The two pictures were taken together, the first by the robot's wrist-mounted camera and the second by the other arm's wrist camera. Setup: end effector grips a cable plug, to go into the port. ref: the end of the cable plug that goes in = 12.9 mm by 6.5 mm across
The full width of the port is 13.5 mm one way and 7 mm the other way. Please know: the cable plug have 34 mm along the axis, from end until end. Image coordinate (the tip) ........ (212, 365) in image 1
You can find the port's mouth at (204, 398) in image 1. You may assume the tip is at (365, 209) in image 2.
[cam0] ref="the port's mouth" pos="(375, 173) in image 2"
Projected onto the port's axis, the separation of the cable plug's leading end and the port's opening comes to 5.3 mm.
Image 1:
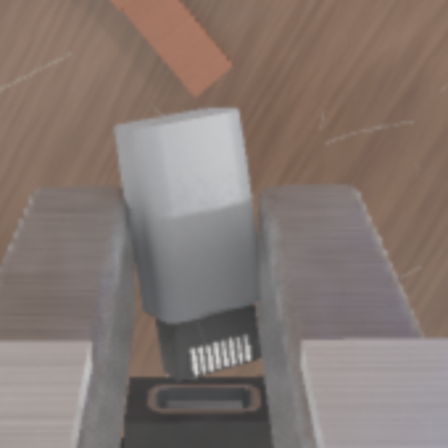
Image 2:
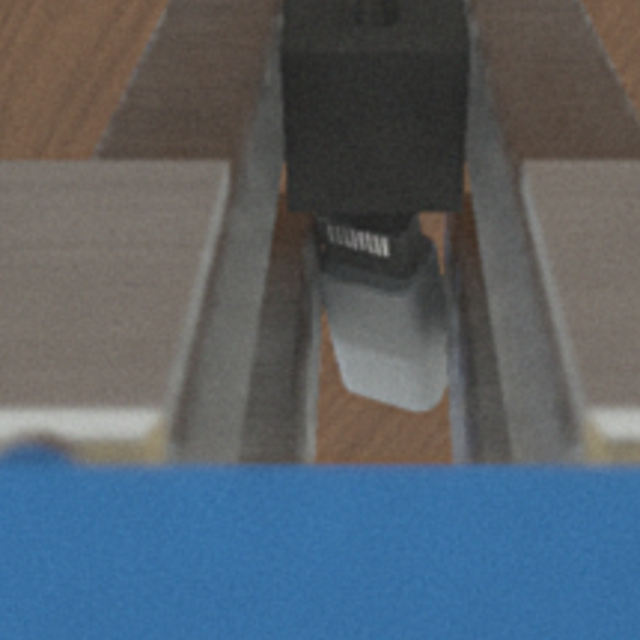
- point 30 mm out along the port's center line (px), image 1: (203, 187)
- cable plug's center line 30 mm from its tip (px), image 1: (180, 147)
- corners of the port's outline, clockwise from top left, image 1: (156, 388), (251, 387), (254, 408), (154, 409)
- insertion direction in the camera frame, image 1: [0.01, 0.96, 0.28]
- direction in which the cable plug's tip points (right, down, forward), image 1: [0.15, 0.97, 0.19]
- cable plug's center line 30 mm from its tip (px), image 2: (395, 353)
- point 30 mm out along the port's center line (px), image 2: (375, 338)
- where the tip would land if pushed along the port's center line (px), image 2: (365, 178)
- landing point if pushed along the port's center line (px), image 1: (212, 401)

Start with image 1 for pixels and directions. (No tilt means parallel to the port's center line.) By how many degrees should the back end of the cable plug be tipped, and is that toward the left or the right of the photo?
8°, toward the right.

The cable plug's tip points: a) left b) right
b

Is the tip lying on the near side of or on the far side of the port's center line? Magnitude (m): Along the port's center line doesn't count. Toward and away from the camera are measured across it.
near side, 0.0009 m

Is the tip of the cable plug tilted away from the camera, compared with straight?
No

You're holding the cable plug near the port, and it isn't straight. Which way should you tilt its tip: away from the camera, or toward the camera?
away

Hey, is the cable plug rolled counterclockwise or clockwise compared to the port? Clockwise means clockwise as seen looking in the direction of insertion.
counterclockwise

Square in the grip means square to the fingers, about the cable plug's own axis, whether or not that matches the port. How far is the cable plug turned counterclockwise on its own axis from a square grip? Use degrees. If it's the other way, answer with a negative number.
25
